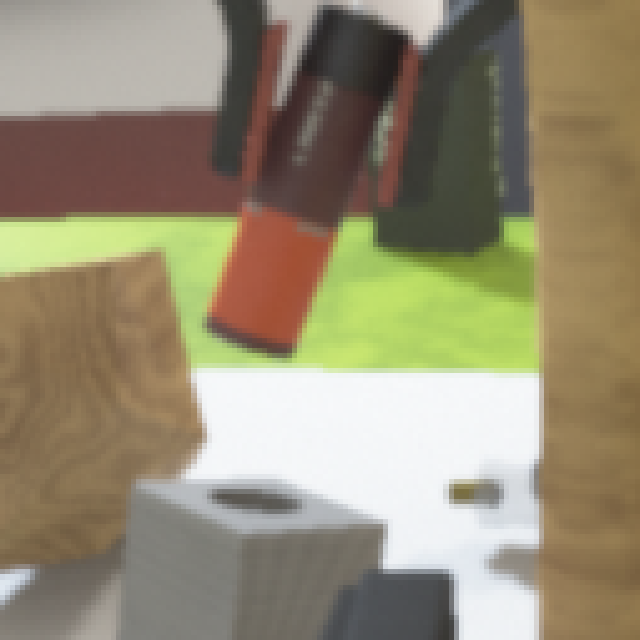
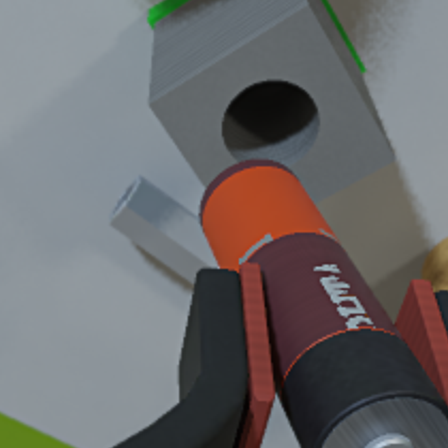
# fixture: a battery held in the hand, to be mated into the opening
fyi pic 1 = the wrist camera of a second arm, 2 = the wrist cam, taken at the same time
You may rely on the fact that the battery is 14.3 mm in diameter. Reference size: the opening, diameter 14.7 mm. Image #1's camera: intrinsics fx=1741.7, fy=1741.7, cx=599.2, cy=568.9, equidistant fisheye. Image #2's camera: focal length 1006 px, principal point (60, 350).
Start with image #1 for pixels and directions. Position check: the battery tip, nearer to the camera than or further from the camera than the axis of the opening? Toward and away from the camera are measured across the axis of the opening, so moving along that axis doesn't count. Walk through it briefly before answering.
Image #1: tip at (247, 344), opening at (255, 500)
Image #2: tip at (250, 205), opening at (270, 126)
Let g be the gap along the axis, d the offset away from image #1's camera, and s the offset to the right in image #1
s ≈ -4.0 mm
In image #1 it looks 22.3 mm out along the axis: 0.97 g + 0.23 d = 22.3
In image #2 it looks 9.8 mm out along the axis: 0.39 g - 0.87 d + 0.28 s = 9.8
Solving: g = 23.5 mm, d = -2.0 mm
So: nearer

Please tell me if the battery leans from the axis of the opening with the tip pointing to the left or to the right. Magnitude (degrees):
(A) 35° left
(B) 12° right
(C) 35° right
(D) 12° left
D
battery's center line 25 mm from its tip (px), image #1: (305, 181)
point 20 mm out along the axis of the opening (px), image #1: (272, 368)
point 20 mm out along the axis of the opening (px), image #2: (280, 184)
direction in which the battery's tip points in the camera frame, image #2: [-0.11, -0.59, 0.80]
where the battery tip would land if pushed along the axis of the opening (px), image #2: (242, 136)
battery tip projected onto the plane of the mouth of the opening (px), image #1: (228, 500)
